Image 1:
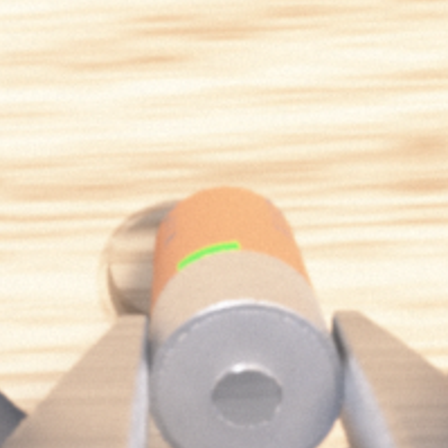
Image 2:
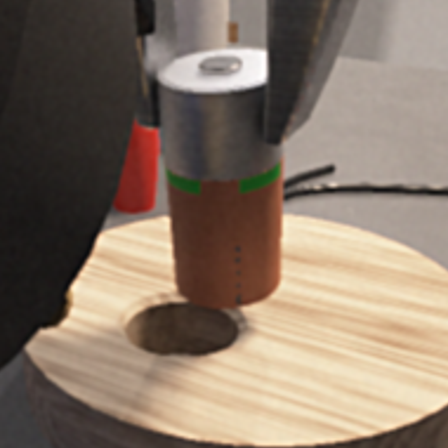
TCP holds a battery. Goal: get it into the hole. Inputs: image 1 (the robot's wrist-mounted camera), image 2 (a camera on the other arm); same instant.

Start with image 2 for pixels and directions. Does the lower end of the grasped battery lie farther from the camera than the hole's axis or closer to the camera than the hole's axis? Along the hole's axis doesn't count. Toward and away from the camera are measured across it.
Farther
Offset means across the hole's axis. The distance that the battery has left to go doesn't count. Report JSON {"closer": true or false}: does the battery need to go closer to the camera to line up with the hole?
{"closer": true}
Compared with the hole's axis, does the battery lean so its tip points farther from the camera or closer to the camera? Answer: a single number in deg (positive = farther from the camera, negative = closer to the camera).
5
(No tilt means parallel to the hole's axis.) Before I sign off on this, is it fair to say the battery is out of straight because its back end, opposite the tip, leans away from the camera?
No
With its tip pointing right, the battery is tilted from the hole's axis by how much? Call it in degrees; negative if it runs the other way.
5
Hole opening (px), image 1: (180, 281)
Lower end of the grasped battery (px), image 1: (224, 253)
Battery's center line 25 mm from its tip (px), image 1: (233, 311)
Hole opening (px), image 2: (182, 322)
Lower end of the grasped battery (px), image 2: (227, 280)
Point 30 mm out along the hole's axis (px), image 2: (184, 207)
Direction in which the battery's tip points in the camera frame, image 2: [0.10, 0.76, 0.65]
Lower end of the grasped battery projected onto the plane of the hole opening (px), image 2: (225, 316)
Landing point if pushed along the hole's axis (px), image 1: (220, 239)
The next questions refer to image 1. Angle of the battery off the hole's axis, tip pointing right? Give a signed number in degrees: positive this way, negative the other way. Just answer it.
3
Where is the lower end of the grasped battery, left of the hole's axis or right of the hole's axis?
Right
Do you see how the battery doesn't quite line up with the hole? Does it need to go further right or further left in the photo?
It needs to go further left.
